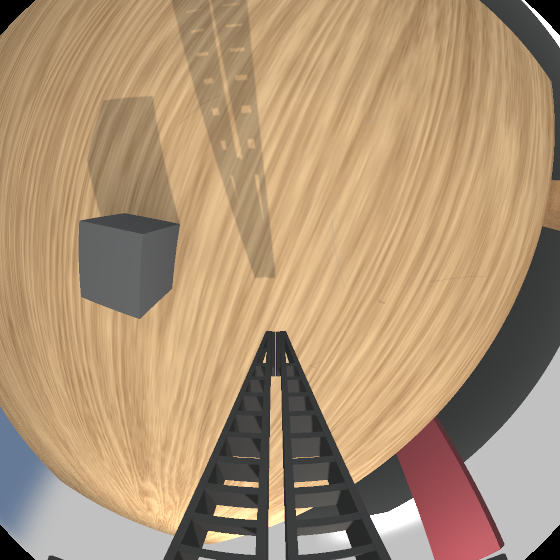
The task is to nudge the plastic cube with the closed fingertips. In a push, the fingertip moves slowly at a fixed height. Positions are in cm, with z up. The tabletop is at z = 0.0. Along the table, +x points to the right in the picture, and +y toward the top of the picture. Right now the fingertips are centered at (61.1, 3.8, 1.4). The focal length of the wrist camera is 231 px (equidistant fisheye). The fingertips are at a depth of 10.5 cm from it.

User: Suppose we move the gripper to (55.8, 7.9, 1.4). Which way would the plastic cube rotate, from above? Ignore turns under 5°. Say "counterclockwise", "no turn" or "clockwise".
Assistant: counterclockwise

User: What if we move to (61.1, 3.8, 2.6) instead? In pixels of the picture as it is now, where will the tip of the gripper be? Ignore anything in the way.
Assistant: (275, 350)

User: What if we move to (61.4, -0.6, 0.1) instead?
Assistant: (281, 384)
